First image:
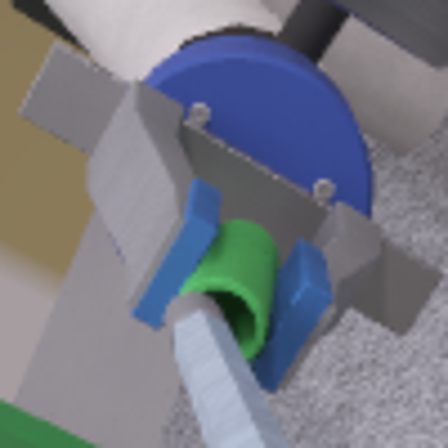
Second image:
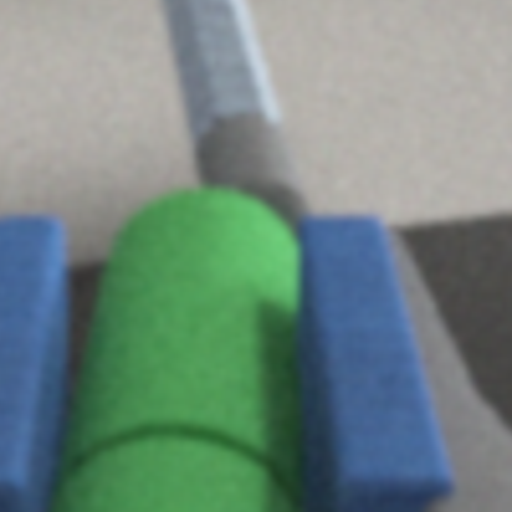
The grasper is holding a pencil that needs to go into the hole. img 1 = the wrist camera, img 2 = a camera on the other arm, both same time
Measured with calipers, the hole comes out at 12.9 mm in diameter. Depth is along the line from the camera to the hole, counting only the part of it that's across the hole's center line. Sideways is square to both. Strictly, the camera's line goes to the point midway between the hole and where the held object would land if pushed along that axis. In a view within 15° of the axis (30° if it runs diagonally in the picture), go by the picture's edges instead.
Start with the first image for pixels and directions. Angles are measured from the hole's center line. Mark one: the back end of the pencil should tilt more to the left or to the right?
left
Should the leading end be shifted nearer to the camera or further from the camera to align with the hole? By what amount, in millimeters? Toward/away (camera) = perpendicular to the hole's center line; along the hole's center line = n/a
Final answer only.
1.6 mm further
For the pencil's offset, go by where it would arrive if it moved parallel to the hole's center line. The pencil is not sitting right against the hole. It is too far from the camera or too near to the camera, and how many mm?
Too near to the camera, by 1.6 mm.
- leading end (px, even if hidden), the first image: (191, 317)
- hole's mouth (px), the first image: (218, 326)
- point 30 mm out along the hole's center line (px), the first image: (200, 379)
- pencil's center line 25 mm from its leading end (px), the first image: (209, 358)
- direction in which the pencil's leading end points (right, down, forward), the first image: [-0.21, -0.32, 0.92]
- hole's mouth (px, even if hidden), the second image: (204, 274)
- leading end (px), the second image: (262, 232)
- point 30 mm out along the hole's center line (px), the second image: (220, 131)
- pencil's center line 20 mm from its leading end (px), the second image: (232, 118)
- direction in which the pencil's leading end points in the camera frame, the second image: [0.11, 0.48, -0.87]
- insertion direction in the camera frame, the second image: [-0.05, 0.38, -0.92]
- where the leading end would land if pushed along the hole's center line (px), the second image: (261, 267)
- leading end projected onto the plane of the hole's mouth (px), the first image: (195, 308)
